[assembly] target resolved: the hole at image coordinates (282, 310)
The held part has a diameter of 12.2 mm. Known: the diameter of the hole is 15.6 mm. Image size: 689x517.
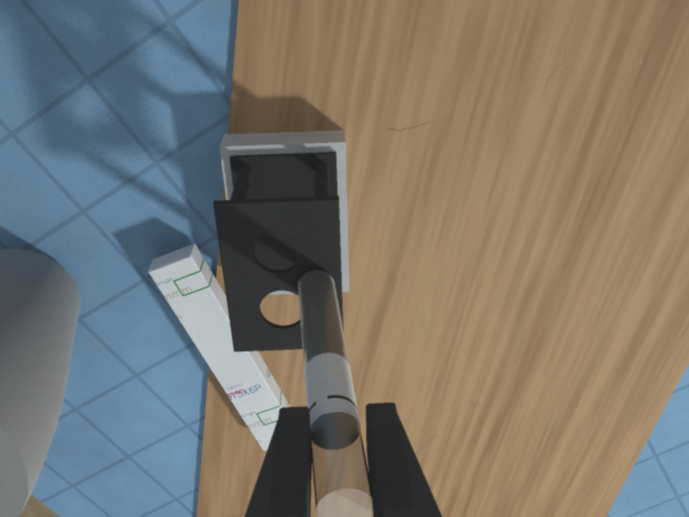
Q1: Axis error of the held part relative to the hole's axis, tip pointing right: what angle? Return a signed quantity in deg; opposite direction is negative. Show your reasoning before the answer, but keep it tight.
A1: Tip at (316, 284)
50 mm back along its center line: (328, 383)
If it were straight, that would be at (314, 384)
The difference has a component of 14.0 px right
At about 3.81 px/mm, that's 14.0 / 3.81 = 3.7 mm
Its rear end leans asin(3.7 / 50) = 4° that way, so its tip points left
Answer: -4
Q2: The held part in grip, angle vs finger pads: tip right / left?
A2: left
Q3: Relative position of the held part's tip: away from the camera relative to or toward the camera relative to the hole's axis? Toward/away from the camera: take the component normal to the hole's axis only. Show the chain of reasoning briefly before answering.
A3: Tip at (316, 284), hole at (282, 310)
Gap along the axis ≈ 0.6 mm
Pushed straight in, it lands at (316, 283)
Its miss has a component of 28.0 px toward the camera
Scale that way ≈ 2.52 px/mm
Offset = 28.0 / 2.52 = 11.1 mm
Answer: toward
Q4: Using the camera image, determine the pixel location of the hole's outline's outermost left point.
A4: (259, 309)
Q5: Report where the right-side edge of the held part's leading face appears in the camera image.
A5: (332, 284)
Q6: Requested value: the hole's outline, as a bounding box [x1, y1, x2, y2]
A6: [259, 290, 305, 328]
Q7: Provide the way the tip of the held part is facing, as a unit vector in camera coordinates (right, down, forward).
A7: [-0.11, -0.48, 0.87]
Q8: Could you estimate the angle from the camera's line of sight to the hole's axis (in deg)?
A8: 34 deg
